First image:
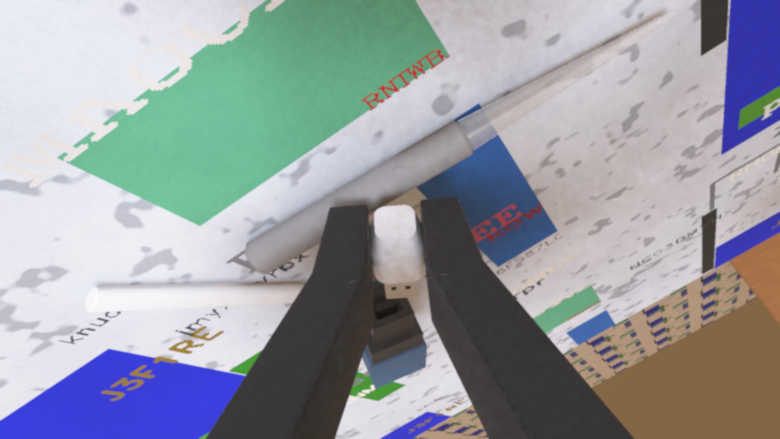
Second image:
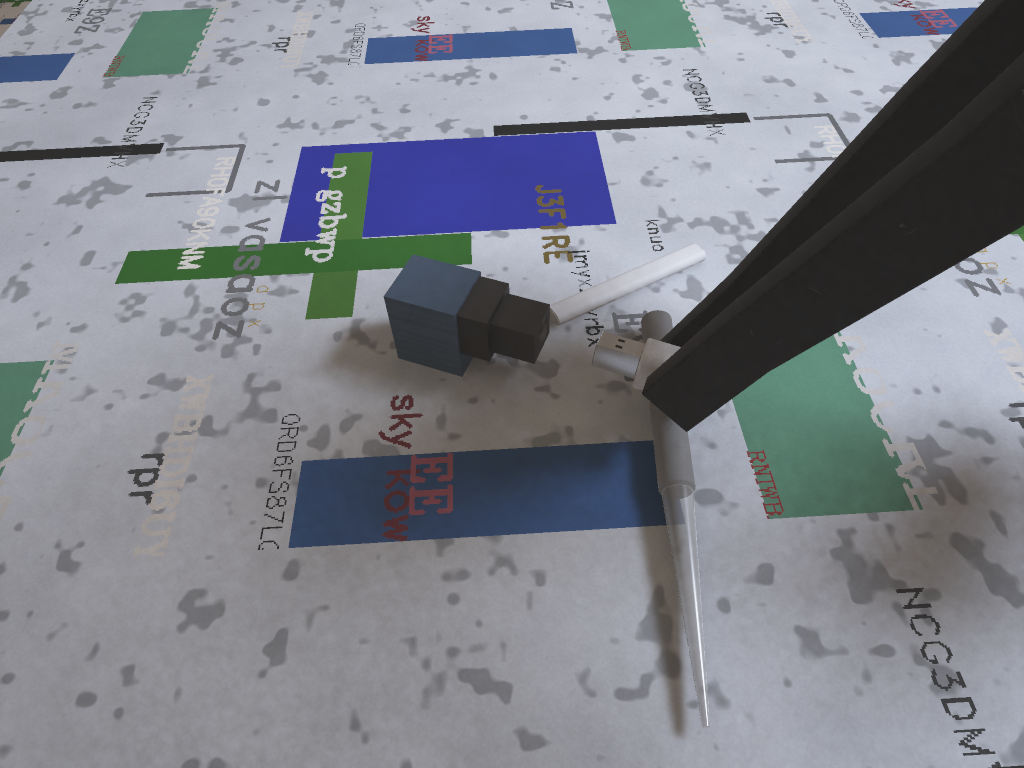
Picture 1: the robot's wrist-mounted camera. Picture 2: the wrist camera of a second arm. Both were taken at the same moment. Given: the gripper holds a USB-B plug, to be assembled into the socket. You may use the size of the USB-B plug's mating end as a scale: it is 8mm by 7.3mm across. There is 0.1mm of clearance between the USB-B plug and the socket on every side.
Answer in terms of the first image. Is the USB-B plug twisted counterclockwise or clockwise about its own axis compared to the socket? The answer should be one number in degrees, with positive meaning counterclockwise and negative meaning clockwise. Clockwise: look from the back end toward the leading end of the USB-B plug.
-20
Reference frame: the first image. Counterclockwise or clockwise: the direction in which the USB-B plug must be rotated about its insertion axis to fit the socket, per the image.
counterclockwise
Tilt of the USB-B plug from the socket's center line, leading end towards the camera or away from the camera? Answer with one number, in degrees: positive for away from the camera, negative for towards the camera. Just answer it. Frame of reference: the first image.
-3
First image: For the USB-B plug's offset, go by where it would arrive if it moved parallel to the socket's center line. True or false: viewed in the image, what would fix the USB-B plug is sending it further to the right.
False
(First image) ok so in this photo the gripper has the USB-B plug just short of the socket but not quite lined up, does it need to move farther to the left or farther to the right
farther to the left
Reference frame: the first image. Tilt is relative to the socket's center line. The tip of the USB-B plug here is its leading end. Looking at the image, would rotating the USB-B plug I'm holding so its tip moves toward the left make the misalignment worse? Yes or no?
No
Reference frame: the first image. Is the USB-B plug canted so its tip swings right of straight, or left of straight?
Right
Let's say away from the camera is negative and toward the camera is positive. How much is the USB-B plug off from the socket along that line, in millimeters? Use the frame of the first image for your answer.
+2.4 mm
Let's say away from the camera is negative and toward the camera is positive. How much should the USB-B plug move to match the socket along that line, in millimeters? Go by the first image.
-2.4 mm
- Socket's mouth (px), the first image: [385, 303]
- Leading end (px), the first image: [401, 285]
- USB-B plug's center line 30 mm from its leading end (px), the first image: [394, 222]
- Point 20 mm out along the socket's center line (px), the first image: [383, 272]
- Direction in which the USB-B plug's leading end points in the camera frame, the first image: [0.06, 0.55, 0.83]
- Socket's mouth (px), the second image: [542, 334]
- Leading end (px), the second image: [596, 349]
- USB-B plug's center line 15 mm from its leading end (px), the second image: [651, 365]
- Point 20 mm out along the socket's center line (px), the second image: [611, 352]
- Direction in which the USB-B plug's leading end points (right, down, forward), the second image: [-0.93, -0.30, 0.19]
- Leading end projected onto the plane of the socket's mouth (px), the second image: [538, 333]
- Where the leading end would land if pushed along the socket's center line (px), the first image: [401, 310]
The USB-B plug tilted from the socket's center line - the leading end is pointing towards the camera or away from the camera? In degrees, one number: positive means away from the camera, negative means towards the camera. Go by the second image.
-3
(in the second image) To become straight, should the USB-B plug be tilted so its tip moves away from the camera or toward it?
It should be tilted so its tip moves away from the camera.
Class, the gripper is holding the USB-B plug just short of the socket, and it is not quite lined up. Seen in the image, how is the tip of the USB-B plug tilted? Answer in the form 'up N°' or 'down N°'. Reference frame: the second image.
up 2°
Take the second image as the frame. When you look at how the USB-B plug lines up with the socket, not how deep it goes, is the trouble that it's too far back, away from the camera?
No
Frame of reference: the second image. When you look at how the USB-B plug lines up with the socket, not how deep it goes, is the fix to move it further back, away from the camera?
Yes
